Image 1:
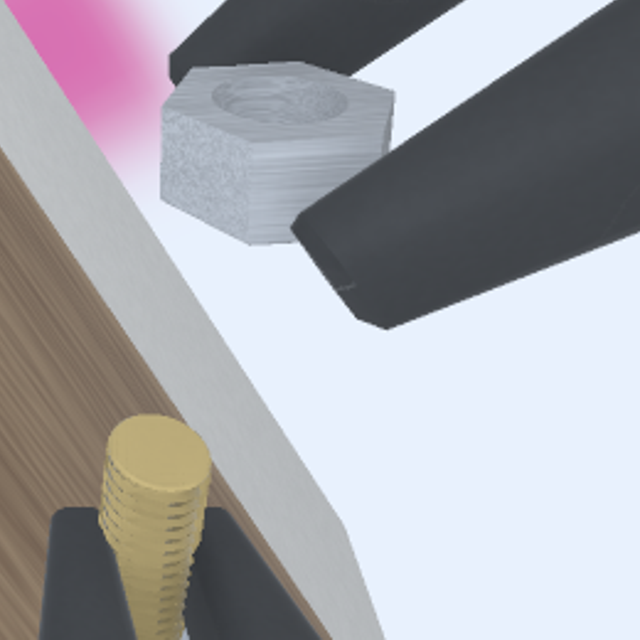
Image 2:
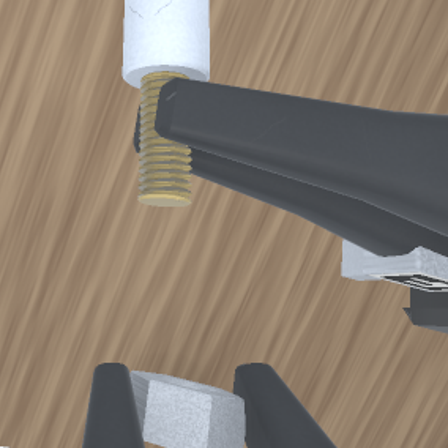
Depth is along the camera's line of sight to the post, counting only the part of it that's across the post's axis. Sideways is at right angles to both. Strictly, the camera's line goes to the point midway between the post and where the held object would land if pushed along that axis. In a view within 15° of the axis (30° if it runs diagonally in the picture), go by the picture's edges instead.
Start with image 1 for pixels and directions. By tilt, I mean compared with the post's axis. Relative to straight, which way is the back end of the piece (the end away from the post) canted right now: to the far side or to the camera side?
Far side

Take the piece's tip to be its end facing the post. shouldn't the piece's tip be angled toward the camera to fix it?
no

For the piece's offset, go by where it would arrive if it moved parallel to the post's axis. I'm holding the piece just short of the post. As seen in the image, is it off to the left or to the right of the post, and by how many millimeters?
To the right, 6 mm

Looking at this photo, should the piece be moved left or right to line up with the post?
It should be moved left.

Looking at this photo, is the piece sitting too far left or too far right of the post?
It's sitting too far right.

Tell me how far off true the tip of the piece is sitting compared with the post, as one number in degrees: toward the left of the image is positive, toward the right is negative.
-6°

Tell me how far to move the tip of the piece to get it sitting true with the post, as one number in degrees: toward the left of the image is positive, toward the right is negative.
6°

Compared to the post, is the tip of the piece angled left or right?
Right.
